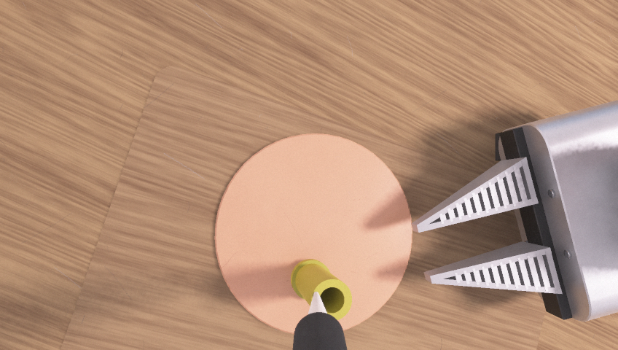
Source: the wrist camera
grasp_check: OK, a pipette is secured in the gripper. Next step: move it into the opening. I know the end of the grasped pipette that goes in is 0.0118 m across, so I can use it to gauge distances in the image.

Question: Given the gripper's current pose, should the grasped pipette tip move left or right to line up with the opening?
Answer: Right
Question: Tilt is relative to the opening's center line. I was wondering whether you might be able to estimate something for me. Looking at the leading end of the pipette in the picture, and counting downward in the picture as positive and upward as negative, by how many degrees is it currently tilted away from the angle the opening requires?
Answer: -4°
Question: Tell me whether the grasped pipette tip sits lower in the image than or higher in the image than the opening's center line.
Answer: Higher
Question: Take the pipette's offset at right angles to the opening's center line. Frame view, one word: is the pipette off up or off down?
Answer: up
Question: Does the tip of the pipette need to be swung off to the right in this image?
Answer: No.
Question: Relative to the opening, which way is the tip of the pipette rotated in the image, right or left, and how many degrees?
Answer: Right, 10 degrees
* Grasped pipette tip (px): (316, 294)
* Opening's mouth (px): (331, 300)
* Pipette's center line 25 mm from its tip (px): (317, 311)
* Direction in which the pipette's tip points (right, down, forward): [-0.01, -0.03, 1.00]
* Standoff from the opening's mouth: 0.4 mm
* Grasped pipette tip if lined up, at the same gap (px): (332, 300)
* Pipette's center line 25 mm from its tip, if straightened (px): (327, 306)
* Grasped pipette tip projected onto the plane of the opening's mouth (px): (316, 293)
